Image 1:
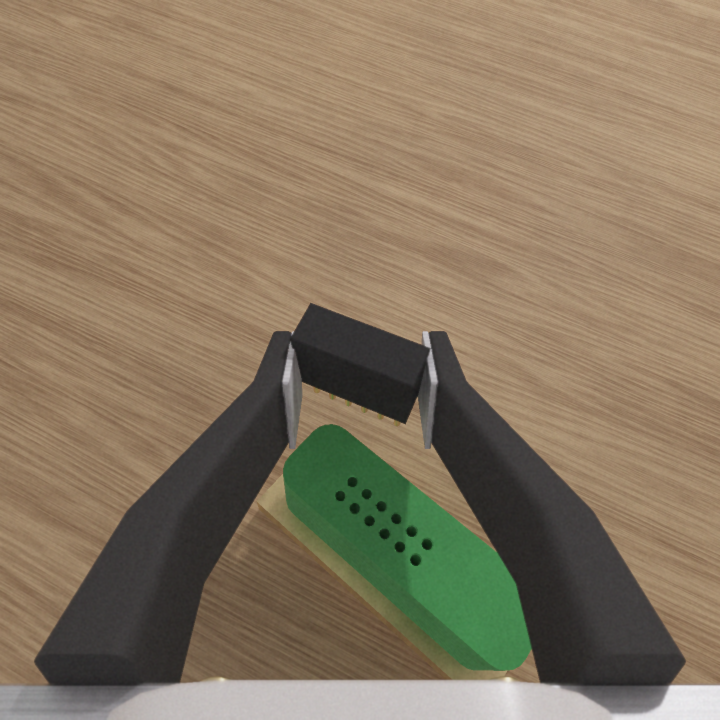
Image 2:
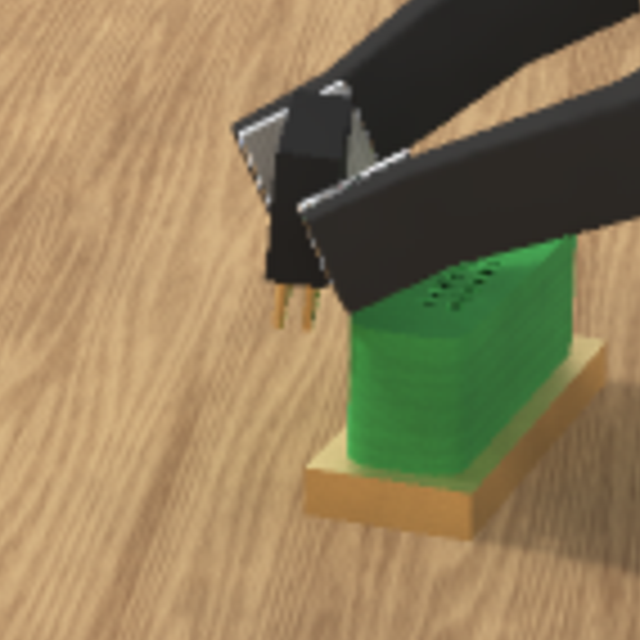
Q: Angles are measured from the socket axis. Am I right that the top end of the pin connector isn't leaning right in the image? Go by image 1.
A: Yes
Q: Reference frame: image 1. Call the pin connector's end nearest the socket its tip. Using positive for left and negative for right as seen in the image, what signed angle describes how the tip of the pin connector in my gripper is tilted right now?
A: -3.8°
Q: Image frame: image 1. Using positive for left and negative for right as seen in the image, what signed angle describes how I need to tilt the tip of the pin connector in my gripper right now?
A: 3.8°
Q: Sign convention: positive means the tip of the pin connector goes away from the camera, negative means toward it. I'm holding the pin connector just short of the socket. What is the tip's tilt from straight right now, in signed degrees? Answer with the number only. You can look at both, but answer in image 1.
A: 4.4
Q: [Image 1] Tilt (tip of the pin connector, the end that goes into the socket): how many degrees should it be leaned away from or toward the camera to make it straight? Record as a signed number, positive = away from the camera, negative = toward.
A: -4.4°
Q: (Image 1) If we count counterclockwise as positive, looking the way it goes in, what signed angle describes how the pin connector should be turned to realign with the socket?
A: -15.9°
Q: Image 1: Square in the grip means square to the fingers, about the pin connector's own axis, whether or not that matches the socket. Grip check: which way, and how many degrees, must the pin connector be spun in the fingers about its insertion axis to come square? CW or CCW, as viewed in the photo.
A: CCW 23.8°
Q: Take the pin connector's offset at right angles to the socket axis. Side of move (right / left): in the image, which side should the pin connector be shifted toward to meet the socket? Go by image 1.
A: Right
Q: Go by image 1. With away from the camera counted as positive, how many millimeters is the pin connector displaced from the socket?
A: 31 mm
